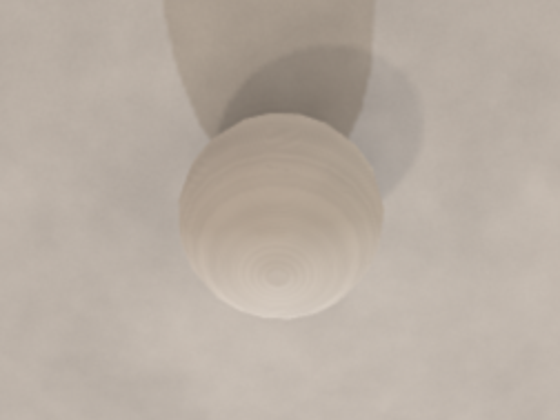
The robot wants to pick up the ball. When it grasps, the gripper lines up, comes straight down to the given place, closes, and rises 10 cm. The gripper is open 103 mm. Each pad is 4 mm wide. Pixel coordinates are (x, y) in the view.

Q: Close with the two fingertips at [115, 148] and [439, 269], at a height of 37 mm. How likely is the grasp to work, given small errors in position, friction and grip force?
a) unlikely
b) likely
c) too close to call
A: b
